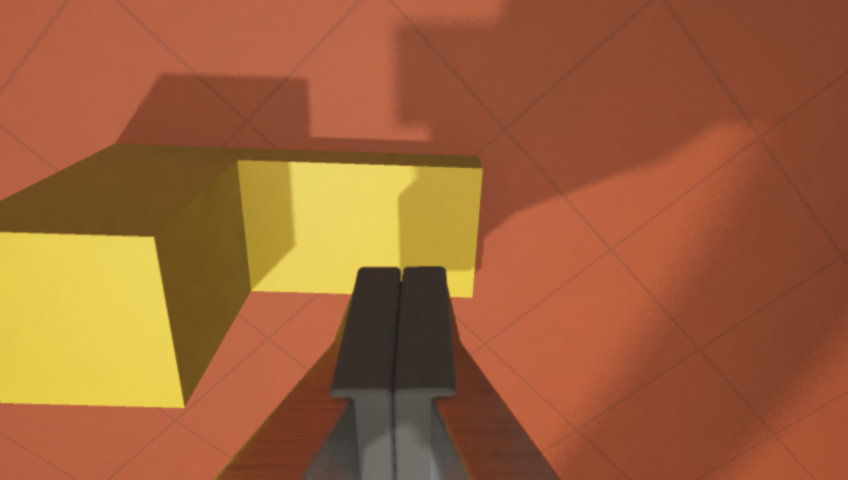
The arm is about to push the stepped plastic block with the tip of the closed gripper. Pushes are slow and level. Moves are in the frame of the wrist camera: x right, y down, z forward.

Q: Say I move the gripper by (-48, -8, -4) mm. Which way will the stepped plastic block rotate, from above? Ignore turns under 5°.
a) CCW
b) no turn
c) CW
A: b

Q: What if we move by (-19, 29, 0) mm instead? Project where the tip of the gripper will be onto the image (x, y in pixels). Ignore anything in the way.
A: (322, 438)

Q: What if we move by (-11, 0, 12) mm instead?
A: (359, 303)

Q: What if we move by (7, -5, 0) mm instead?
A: (432, 286)

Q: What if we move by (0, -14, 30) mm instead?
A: (407, 245)
